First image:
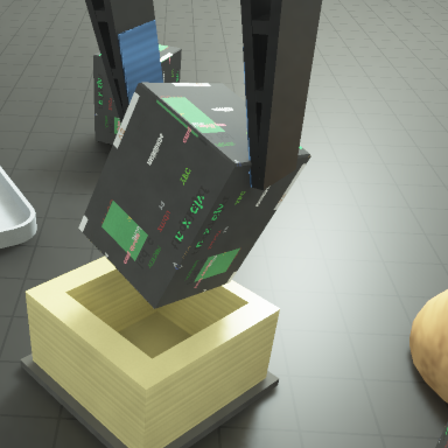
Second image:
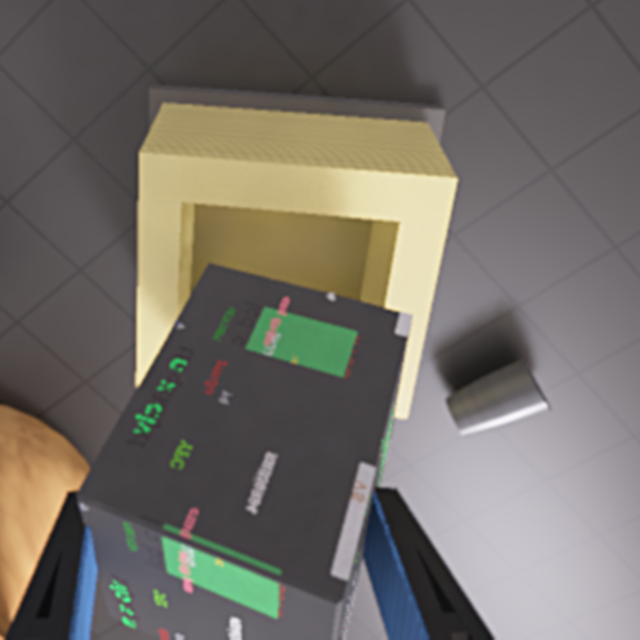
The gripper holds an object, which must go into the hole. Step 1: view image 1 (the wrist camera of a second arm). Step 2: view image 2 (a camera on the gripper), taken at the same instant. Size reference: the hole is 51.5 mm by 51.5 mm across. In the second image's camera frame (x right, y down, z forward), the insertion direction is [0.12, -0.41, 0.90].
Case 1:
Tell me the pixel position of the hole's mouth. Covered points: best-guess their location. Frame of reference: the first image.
(156, 297)
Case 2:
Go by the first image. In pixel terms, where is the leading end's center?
(155, 257)
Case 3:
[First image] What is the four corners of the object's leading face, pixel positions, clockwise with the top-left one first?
(80, 230), (156, 215), (226, 283), (153, 308)
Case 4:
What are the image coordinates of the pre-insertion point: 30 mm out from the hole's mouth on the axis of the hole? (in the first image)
(160, 231)
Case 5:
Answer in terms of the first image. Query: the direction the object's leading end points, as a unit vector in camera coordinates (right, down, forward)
[-0.37, 0.68, 0.63]
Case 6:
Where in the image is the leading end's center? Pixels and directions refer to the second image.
(303, 353)
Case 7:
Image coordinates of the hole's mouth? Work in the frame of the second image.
(279, 303)
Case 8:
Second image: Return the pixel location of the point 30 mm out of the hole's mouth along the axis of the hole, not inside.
(278, 382)
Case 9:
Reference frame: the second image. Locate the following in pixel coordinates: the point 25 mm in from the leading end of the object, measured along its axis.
(269, 441)
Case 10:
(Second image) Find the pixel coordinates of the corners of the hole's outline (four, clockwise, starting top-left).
(181, 201), (400, 221), (369, 395), (174, 373)
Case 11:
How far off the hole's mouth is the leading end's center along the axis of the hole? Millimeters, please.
14 mm
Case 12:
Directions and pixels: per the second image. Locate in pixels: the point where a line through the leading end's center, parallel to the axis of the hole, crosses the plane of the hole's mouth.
(302, 319)
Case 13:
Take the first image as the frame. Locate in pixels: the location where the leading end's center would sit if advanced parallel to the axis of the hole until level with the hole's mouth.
(154, 286)
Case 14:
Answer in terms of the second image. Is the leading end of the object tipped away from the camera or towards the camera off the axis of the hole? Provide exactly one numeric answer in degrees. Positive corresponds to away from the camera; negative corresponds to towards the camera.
-12
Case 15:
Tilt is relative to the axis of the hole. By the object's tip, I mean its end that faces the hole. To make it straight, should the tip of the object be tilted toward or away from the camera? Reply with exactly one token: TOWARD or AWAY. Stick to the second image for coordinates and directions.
AWAY
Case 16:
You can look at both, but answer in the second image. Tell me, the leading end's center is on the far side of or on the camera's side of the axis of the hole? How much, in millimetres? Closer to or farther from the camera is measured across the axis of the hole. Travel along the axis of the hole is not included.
5 mm to the far side
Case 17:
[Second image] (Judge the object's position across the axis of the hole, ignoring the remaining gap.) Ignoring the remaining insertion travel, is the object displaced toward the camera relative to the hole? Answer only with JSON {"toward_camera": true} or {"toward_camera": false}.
{"toward_camera": false}
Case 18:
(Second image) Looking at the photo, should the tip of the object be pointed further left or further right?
It should be pointed further left.
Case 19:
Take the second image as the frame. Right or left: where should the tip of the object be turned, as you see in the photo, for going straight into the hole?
left
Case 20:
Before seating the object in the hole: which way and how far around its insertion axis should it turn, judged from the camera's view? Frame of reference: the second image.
clockwise 2°
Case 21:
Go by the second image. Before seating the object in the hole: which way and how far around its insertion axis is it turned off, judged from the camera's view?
counterclockwise 2°
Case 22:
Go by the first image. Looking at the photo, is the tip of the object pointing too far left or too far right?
It's pointing too far left.
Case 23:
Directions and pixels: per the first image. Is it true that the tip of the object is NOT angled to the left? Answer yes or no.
no
